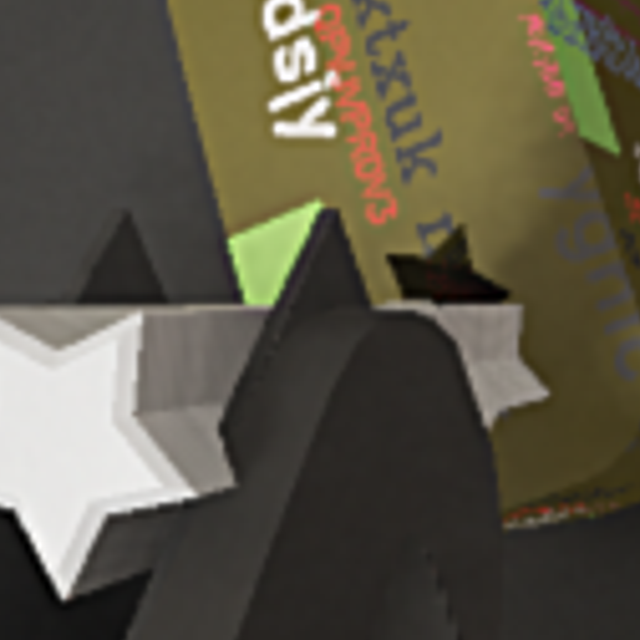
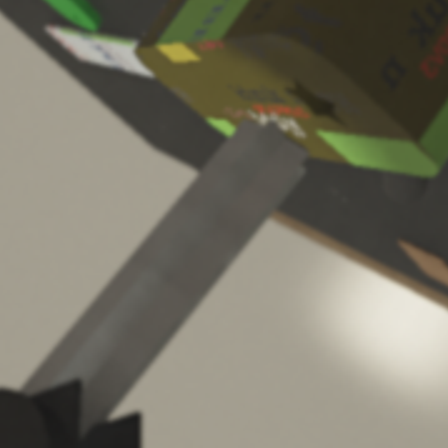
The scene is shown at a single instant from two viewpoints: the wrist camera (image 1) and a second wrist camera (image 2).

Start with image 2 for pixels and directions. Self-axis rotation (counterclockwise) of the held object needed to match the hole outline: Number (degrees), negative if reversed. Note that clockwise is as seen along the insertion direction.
+20.5
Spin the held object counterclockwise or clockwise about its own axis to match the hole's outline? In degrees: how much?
Counterclockwise, 20.5°
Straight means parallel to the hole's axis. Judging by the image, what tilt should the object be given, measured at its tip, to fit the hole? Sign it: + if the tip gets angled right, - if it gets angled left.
-3.6°
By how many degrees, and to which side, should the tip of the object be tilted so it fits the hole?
3.6° to the left
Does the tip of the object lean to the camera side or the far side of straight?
It leans to the far side, by 8.4°.
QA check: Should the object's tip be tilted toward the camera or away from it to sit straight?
The tip should be tilted 8.4° toward the camera.
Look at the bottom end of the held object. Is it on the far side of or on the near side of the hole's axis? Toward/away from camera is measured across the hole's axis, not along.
Near side
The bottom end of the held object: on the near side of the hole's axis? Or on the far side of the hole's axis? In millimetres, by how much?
Near side, 6.9 mm
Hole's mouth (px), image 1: (441, 296)
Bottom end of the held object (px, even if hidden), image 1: (477, 368)
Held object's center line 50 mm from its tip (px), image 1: (156, 424)
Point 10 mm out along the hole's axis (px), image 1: (376, 285)
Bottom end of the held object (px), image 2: (281, 139)
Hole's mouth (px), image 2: (314, 103)
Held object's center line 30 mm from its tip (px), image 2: (98, 364)
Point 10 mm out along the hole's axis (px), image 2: (264, 174)
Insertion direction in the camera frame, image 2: [0.58, -0.81, 0.07]
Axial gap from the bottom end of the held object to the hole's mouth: 7.2 mm
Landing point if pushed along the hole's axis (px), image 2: (320, 85)
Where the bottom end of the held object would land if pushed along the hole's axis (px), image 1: (519, 372)
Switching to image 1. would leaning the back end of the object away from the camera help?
yes
